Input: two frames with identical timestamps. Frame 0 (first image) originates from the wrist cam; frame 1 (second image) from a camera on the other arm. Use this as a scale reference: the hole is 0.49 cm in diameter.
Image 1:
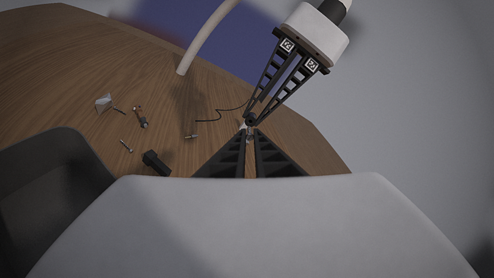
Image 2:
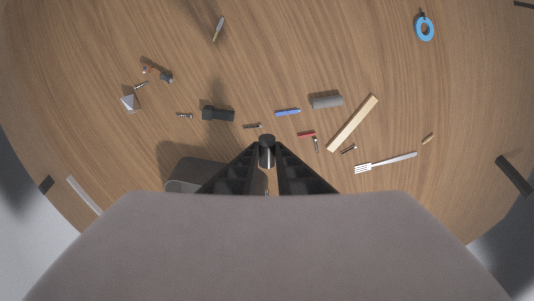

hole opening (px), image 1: x=250, y=121
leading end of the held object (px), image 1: x=249, y=127
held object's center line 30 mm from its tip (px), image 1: x=249, y=136
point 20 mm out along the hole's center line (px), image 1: x=249, y=125
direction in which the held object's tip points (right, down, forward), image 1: [-0.02, -0.35, 0.93]
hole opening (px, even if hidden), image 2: x=267, y=164
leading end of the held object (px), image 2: x=266, y=189
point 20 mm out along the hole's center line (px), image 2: x=267, y=181
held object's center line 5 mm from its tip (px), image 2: x=267, y=193
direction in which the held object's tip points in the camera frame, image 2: [-0.08, -0.90, -0.43]
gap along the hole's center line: 29.7 mm
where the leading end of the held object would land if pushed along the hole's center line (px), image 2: x=266, y=164
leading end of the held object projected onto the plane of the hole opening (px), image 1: x=250, y=121
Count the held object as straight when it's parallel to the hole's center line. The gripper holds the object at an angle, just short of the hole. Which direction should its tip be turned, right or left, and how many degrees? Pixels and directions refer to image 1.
Right, 5 degrees
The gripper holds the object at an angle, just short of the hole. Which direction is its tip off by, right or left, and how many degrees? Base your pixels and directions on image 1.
Left, 5 degrees
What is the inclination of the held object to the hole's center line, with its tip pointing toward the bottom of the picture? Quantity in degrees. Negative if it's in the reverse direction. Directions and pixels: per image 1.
-1
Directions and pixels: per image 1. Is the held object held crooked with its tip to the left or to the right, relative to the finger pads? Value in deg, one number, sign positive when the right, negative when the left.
-1
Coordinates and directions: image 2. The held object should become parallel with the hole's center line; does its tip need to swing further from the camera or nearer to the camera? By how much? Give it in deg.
Unclear from this view: probably between 17 degrees nearer and 21 degrees further. I'd look again from closer, or from another side.
